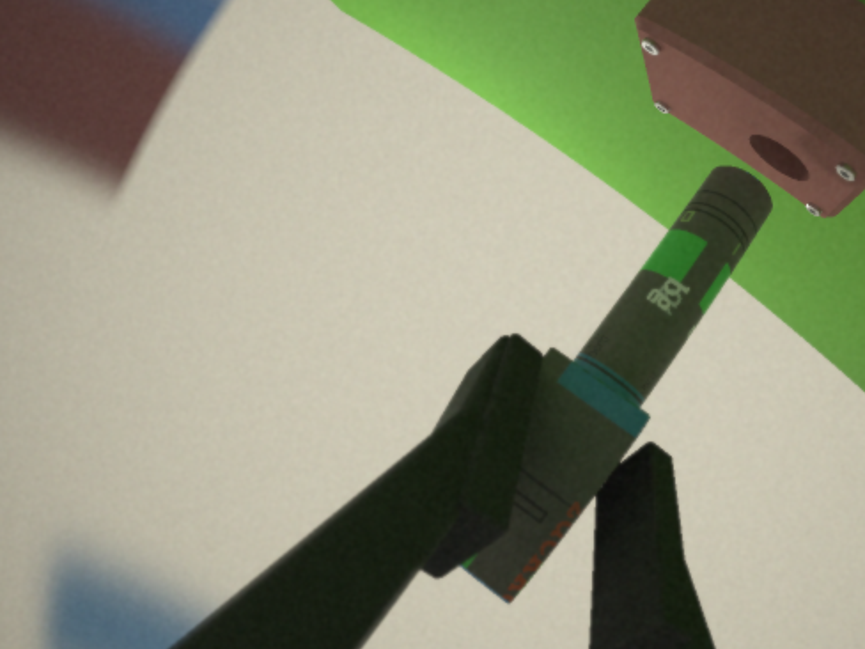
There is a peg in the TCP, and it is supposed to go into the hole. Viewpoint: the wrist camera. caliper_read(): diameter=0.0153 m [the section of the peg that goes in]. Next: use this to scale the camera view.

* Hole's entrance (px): [779, 158]
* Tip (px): [742, 189]
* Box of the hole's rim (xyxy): [749, 134, 809, 181]
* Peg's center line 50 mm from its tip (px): [608, 381]
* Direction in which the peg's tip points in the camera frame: [0.60, -0.79, 0.17]
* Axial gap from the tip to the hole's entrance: 11 mm
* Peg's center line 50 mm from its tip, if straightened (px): [604, 377]
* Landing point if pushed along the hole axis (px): [769, 150]
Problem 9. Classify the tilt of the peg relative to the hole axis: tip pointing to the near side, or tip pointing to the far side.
Far side
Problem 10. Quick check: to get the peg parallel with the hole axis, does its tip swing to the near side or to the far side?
Near side
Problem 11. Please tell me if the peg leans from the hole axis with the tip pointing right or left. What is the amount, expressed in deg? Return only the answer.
Left, 1°
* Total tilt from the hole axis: 17°
